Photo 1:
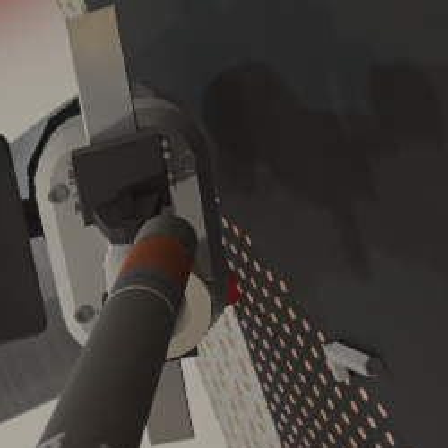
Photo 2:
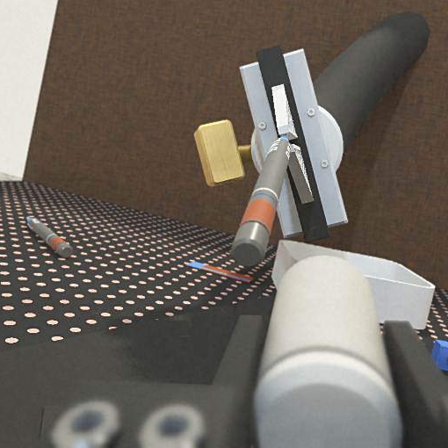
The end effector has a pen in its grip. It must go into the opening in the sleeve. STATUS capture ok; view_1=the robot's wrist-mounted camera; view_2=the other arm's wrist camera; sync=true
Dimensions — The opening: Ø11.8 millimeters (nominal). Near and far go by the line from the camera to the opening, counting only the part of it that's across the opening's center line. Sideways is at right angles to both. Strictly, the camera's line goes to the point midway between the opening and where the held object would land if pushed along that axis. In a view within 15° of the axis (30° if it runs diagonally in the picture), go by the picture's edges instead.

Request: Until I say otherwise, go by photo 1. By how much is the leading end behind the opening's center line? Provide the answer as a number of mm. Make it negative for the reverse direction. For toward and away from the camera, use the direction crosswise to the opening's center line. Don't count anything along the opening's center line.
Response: -22
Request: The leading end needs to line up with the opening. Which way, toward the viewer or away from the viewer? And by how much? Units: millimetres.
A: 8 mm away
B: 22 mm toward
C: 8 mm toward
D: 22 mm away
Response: D
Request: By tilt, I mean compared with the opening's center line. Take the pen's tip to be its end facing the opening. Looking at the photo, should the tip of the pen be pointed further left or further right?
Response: It should be pointed further left.
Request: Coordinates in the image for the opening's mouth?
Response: [160, 313]
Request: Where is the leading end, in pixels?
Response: [167, 242]
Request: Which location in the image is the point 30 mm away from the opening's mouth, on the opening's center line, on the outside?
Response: [173, 367]
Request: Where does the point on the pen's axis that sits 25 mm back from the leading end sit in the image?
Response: [147, 295]
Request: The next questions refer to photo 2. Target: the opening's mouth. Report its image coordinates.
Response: [324, 299]
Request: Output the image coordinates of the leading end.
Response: [247, 254]
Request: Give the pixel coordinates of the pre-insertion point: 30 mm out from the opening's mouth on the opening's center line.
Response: [324, 249]
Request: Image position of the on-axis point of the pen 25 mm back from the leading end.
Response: [259, 214]
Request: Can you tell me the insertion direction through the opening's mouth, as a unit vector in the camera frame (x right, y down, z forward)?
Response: [-0.10, 0.22, -0.97]
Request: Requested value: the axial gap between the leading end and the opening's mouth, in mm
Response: 30
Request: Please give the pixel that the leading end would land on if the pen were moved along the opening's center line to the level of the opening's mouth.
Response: [224, 304]
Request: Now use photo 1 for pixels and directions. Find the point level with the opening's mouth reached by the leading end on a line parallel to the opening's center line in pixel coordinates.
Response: [154, 203]
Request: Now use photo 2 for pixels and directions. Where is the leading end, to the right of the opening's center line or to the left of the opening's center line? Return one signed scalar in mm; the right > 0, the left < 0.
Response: -21
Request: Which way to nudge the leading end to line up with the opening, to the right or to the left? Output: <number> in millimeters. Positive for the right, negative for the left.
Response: 21
